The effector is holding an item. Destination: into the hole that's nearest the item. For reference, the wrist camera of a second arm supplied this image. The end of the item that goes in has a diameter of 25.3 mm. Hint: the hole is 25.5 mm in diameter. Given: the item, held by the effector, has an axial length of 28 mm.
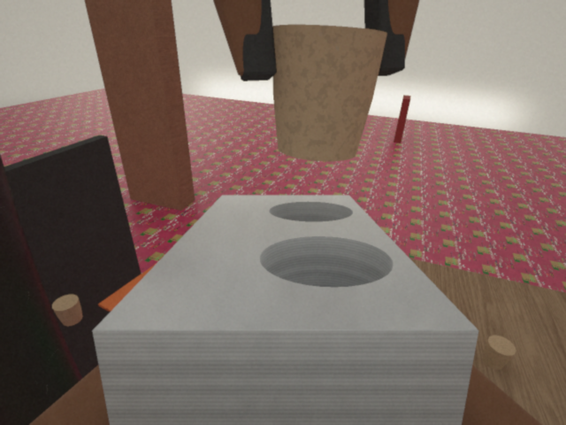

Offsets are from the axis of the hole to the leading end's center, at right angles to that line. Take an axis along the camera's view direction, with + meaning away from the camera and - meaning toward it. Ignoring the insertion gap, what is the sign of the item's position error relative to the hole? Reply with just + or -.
-

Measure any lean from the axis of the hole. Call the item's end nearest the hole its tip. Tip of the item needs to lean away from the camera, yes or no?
No

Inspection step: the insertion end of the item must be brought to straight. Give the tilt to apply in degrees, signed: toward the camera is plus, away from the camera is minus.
11°

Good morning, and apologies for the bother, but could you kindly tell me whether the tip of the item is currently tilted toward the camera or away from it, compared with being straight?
Away

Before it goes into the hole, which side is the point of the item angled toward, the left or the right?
It's angled toward the left.

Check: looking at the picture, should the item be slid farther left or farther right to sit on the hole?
Farther left

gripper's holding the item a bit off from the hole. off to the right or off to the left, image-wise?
to the right
